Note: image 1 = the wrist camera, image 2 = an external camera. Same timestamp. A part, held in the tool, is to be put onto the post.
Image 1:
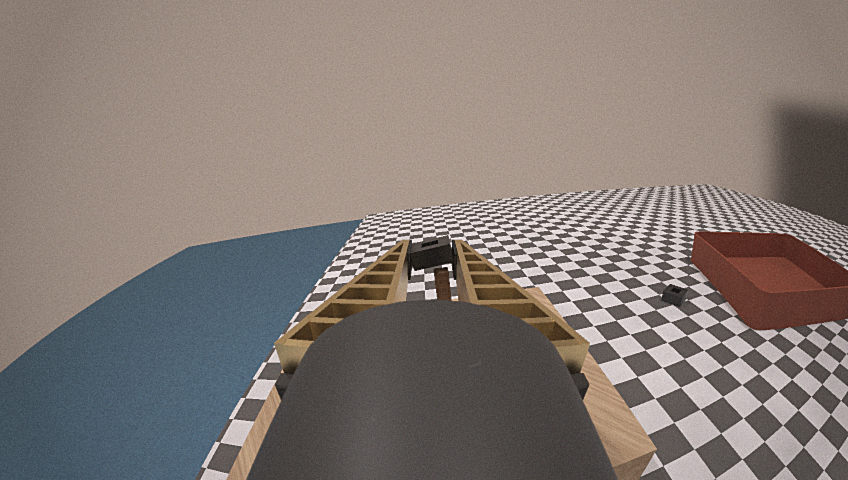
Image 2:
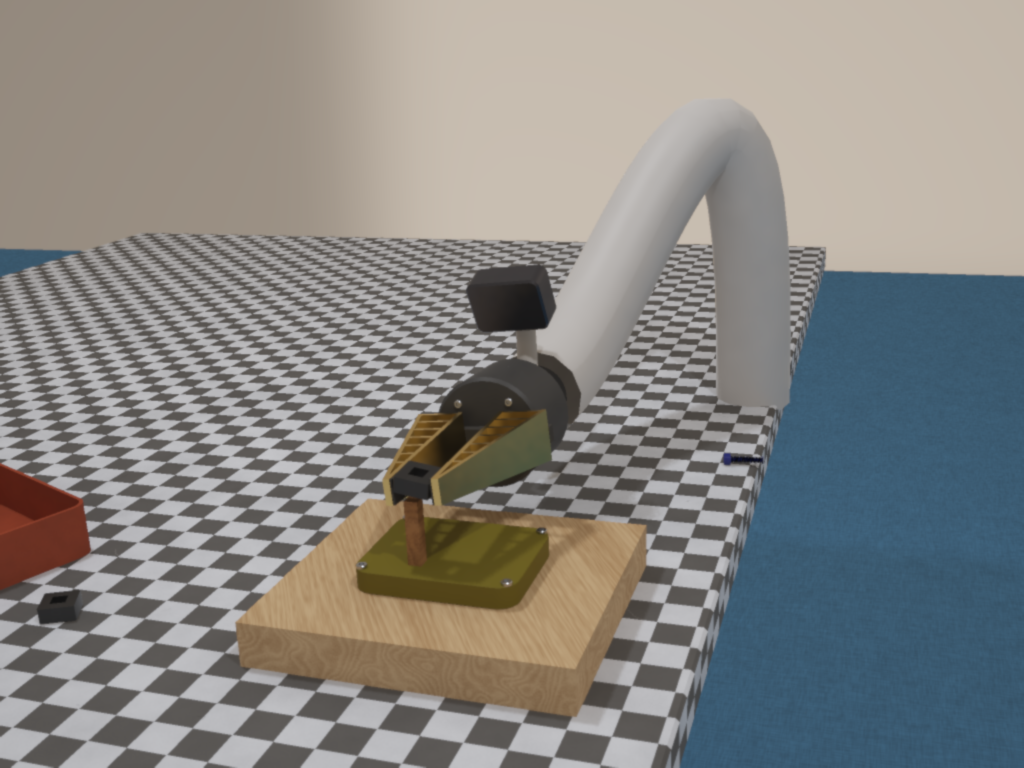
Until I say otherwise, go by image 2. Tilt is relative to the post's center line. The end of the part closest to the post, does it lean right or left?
It leans left.
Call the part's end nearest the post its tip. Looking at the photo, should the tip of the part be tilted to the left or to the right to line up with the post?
To the right.
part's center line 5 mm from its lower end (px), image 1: (432, 252)
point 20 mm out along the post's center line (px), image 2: (410, 465)
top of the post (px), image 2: (412, 499)
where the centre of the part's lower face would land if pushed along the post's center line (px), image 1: (435, 271)
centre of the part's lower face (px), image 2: (418, 488)
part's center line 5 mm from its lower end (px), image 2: (418, 480)
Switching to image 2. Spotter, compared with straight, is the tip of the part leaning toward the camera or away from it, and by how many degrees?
Away from the camera, 7°
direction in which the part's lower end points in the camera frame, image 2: [-0.06, 0.91, 0.40]
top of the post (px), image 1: (440, 270)
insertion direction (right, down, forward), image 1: [0.11, 0.95, 0.30]
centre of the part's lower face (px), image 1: (434, 260)
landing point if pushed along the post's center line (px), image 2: (418, 498)
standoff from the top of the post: 6.3 mm
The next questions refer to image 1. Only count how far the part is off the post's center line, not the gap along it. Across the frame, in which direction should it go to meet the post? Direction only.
right
